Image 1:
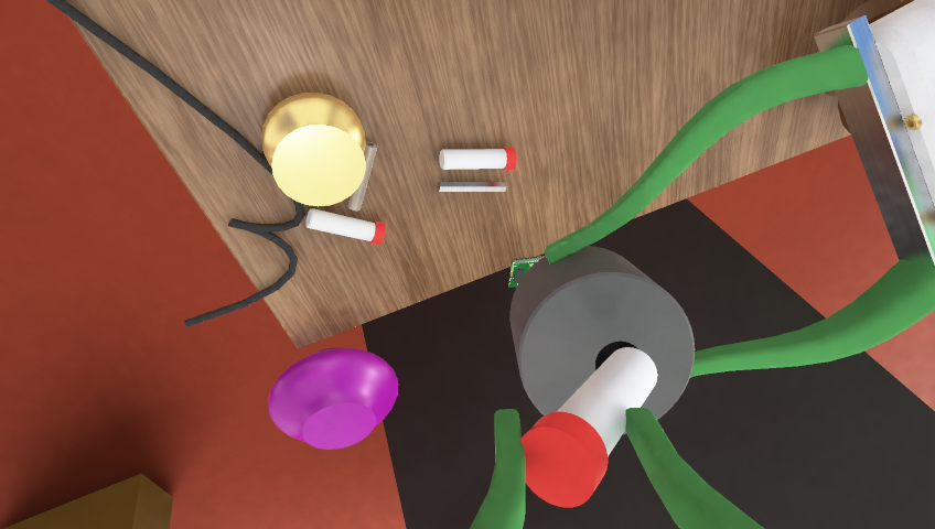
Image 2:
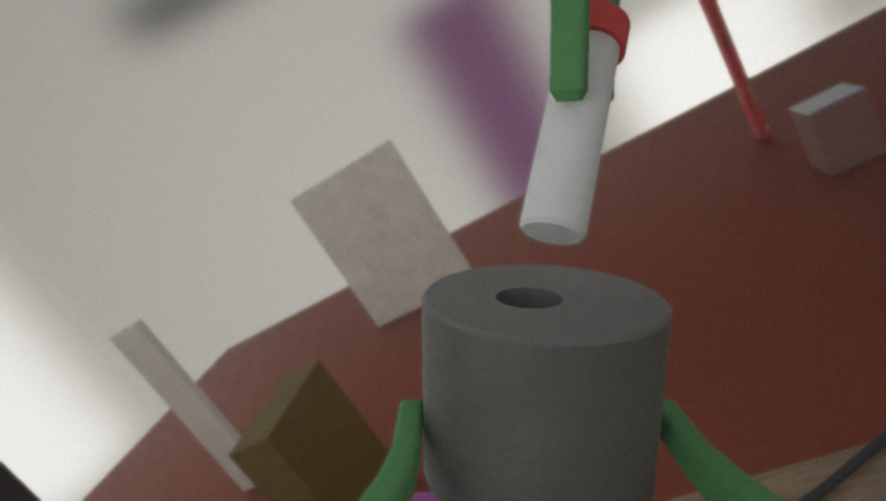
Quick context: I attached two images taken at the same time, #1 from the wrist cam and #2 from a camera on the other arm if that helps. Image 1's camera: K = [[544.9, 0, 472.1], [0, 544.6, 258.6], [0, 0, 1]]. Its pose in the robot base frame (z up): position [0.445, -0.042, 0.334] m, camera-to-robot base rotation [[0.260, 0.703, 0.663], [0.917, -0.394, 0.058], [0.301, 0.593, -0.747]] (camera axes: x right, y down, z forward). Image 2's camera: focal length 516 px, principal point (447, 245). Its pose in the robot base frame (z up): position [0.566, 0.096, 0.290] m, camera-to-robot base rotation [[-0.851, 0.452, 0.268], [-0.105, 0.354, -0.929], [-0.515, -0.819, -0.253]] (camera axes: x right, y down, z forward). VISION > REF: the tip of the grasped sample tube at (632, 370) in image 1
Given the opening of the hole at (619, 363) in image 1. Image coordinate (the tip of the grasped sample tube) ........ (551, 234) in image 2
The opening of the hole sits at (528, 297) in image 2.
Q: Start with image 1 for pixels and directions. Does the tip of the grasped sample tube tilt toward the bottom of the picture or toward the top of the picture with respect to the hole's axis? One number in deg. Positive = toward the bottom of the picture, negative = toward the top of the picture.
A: 0

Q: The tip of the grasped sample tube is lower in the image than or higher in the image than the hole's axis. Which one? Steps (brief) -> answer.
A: Tip at (632, 370), hole at (619, 363)
Gap along the axis ≈ 14.2 mm
Pushed straight in, it lands at (619, 350)
Its miss has a component of 13.4 px toward the top of the picture
Scale that way ≈ 3.15 px/mm
Offset = 13.4 / 3.15 = 4.3 mm
Answer: higher

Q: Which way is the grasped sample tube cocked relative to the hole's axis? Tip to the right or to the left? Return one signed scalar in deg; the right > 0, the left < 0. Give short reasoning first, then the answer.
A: Tip at (632, 370)
50 mm back along its center line: (559, 461)
If it were straight, that would be at (709, 483)
The difference has a component of 139.0 px to the left
At about 5.3 px/mm, that's 139.0 / 5.3 = 26.2 mm
Its back end leans asin(26.2 / 50) = 32° that way, so its tip points to the right
Answer: 32
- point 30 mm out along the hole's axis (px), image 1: (650, 413)
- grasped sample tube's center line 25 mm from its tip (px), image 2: (572, 128)
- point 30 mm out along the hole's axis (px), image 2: (533, 156)
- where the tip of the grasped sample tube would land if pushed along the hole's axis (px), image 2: (548, 300)

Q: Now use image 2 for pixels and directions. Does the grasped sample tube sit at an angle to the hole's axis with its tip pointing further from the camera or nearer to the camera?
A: nearer

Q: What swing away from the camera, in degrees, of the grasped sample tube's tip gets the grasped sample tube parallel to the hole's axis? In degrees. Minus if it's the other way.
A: 30
